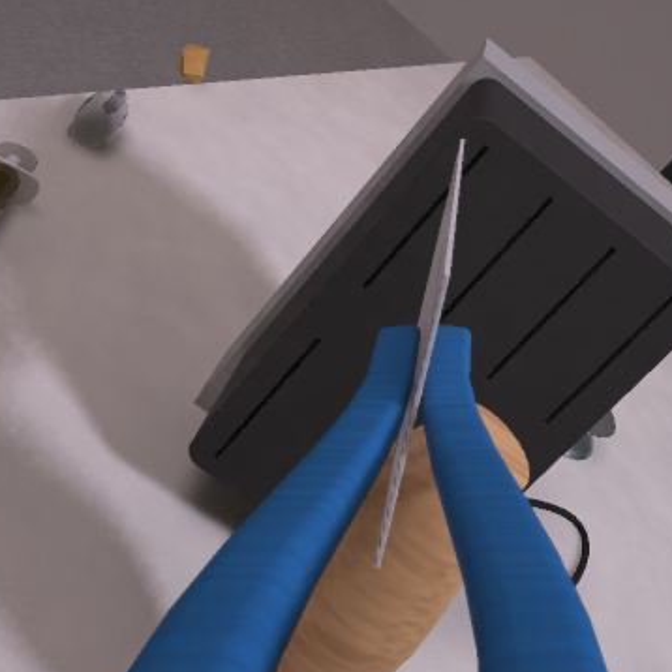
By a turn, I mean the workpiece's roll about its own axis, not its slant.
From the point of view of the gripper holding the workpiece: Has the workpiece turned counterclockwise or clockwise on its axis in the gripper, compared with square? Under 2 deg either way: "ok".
Clockwise
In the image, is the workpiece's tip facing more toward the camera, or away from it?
Away
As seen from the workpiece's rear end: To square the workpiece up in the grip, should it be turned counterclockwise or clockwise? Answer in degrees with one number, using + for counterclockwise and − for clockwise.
+13.2
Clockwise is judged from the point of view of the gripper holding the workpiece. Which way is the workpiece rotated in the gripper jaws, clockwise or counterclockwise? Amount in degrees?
13.2 deg clockwise
